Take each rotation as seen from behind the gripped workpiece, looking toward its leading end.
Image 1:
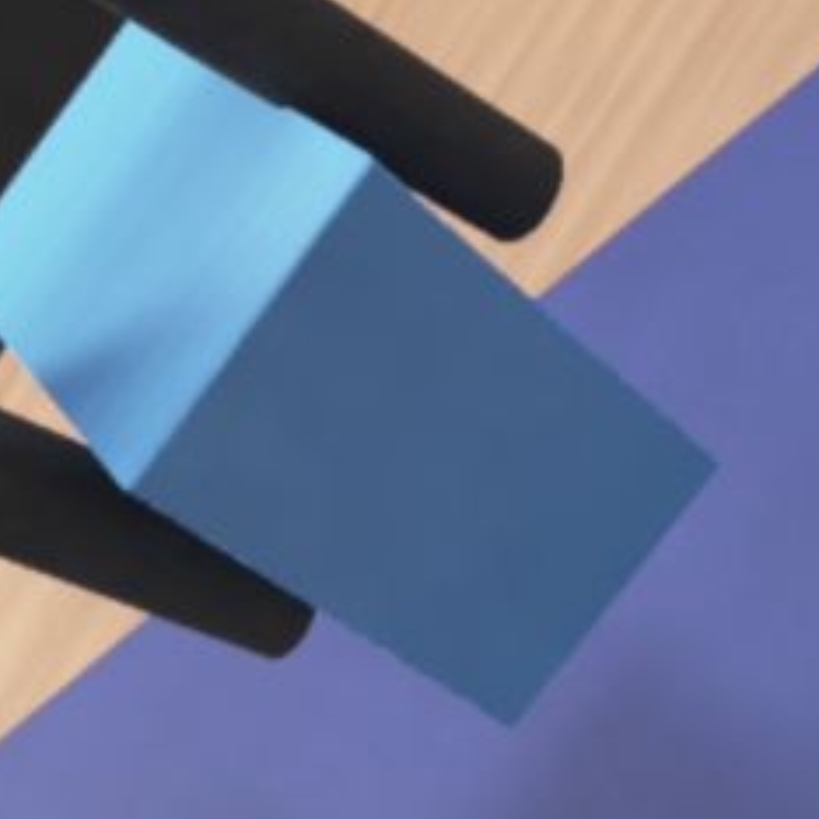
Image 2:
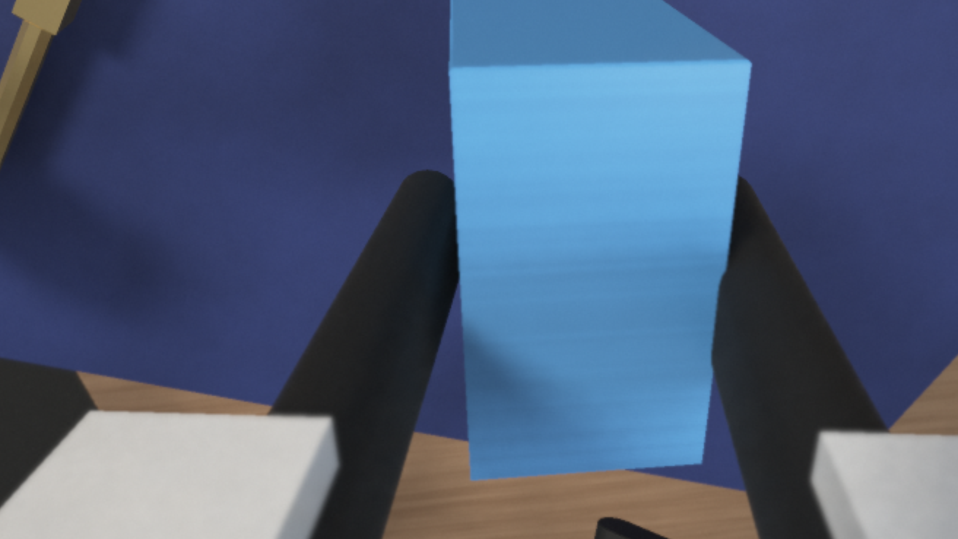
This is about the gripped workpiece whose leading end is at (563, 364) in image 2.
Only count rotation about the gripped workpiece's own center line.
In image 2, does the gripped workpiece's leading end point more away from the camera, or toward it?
away
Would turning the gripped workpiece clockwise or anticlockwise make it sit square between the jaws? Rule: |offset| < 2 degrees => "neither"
clockwise
